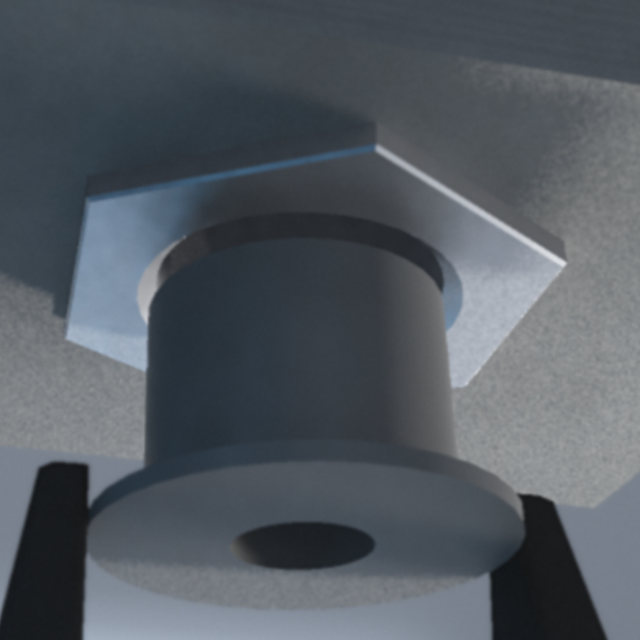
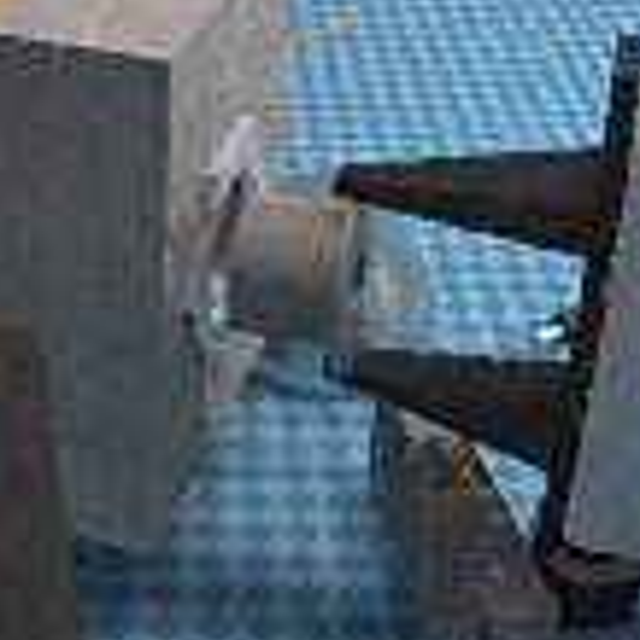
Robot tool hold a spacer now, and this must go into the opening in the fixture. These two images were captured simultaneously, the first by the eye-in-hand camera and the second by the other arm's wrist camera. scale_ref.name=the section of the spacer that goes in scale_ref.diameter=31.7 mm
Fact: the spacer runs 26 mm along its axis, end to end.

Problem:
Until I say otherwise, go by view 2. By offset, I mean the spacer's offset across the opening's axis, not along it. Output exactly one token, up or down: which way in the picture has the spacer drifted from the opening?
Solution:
down
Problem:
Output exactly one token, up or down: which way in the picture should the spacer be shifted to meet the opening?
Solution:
up
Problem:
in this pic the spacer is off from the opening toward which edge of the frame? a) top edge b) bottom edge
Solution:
b
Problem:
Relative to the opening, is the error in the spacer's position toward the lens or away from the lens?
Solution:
Toward the lens
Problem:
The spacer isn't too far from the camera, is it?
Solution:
No, it isn't.
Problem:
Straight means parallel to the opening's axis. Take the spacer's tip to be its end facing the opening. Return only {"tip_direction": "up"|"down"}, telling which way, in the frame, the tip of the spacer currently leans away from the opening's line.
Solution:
{"tip_direction": "down"}
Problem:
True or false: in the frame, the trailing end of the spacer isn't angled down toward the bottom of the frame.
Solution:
True
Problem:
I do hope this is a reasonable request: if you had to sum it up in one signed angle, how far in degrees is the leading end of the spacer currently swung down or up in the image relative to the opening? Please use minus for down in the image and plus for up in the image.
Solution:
-2°
